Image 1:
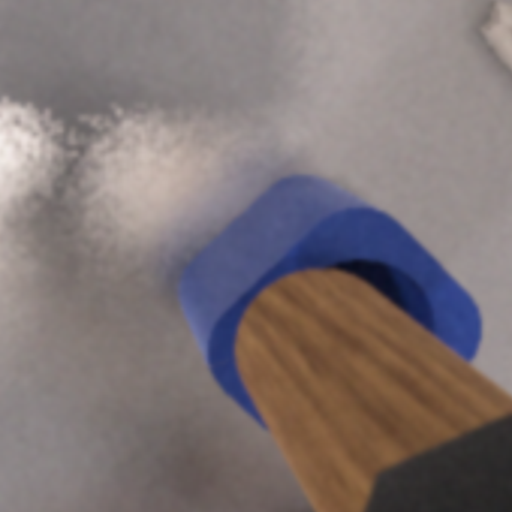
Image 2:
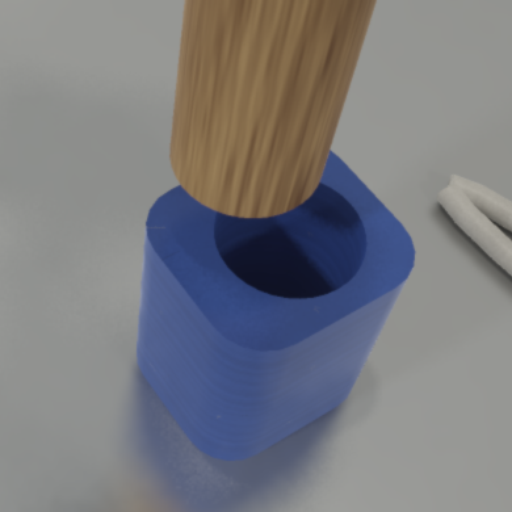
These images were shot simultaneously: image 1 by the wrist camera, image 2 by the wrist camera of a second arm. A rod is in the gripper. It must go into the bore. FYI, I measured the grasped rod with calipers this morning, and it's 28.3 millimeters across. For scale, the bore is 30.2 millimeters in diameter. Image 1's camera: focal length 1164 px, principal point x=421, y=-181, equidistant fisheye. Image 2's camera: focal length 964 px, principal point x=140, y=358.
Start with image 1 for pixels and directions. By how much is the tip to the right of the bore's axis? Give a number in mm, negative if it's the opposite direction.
-11

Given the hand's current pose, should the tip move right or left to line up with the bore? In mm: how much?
Right, 11 mm

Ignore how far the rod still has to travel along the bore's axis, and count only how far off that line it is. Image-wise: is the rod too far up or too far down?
Too far up

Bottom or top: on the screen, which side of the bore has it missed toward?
top

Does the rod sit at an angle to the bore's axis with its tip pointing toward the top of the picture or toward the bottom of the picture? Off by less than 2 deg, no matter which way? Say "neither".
neither
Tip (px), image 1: x=317, y=347
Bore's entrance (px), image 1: x=358, y=336
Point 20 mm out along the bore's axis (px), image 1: x=387, y=365
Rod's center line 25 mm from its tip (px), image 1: x=353, y=389
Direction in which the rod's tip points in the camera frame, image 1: [-0.30, 0.17, 0.94]
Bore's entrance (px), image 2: x=290, y=234
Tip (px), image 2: x=246, y=156
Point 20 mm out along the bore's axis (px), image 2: x=309, y=166
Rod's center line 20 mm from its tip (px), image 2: x=263, y=75
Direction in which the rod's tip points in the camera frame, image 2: [-0.04, 0.49, 0.87]
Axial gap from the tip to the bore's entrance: 17 mm
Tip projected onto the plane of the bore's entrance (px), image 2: x=235, y=212
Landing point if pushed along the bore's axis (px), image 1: x=298, y=324
